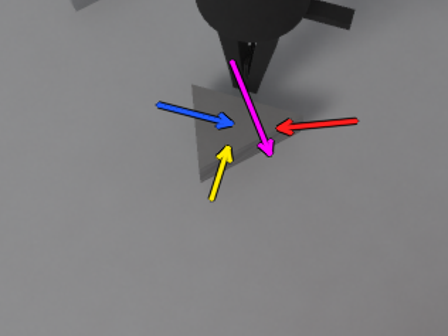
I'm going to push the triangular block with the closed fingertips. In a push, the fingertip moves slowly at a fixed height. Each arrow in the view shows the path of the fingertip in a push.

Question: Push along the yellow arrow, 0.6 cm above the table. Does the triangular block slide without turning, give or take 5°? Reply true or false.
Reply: false
